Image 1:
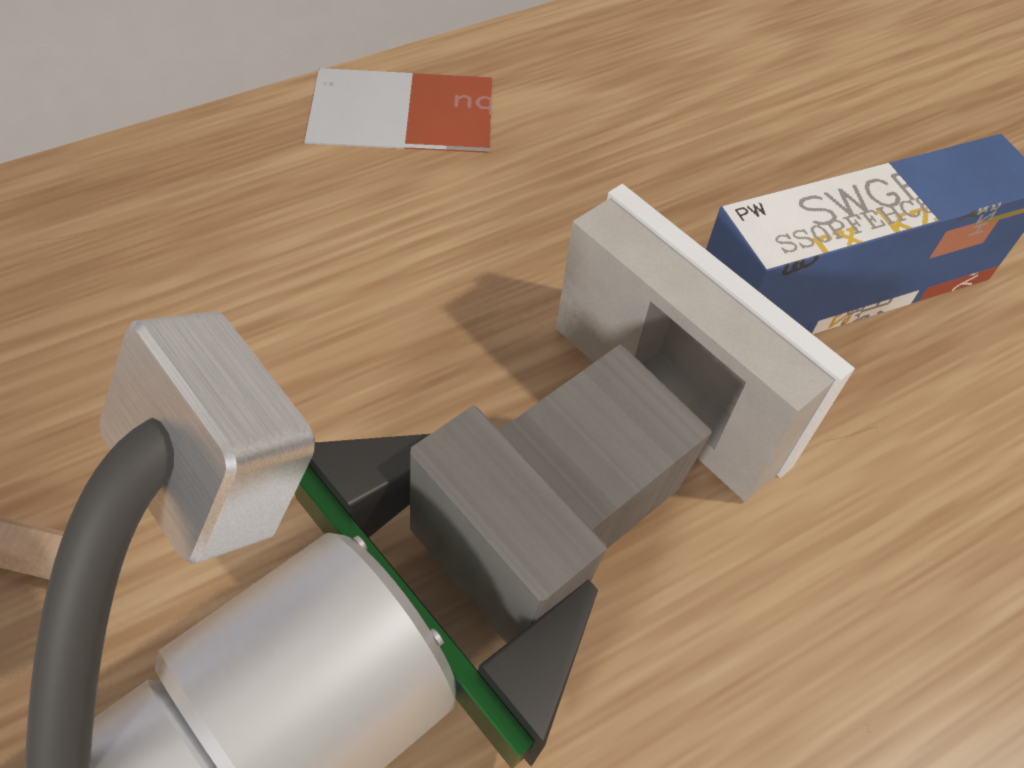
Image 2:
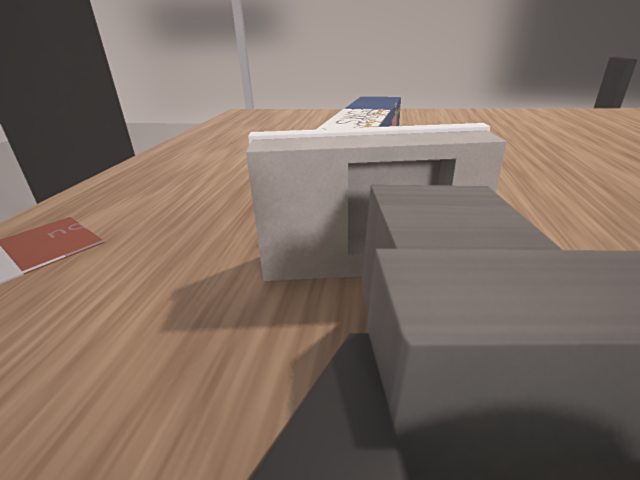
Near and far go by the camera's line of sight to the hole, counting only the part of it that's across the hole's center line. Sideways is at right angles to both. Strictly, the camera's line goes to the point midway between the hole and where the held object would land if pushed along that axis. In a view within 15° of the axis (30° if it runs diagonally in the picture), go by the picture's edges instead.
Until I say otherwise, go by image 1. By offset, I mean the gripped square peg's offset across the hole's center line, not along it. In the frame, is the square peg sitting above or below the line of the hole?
Below
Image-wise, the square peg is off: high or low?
Low
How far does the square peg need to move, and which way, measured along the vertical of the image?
4.4 mm toward the top
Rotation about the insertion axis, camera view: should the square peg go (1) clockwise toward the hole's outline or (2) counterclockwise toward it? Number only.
2
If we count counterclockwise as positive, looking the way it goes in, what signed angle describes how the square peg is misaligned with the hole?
-3.5°
